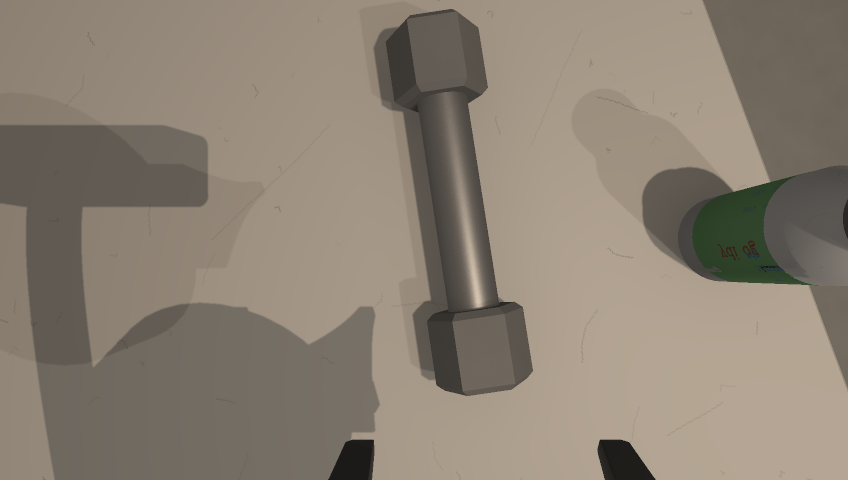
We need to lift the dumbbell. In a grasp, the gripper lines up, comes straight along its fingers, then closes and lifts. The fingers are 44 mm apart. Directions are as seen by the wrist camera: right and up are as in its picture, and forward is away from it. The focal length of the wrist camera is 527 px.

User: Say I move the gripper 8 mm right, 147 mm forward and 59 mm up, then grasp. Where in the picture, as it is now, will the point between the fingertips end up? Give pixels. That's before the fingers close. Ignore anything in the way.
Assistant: [467, 200]

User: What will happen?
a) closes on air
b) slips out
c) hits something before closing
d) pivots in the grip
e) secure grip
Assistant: e

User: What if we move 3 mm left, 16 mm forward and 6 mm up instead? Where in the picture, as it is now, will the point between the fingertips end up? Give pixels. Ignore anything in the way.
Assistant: [464, 390]

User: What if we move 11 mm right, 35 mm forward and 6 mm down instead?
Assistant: [511, 415]

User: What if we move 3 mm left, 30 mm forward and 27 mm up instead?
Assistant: [459, 292]

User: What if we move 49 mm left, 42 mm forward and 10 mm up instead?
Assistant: [291, 351]

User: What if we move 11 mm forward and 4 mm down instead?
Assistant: [479, 441]

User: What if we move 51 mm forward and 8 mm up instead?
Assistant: [465, 350]
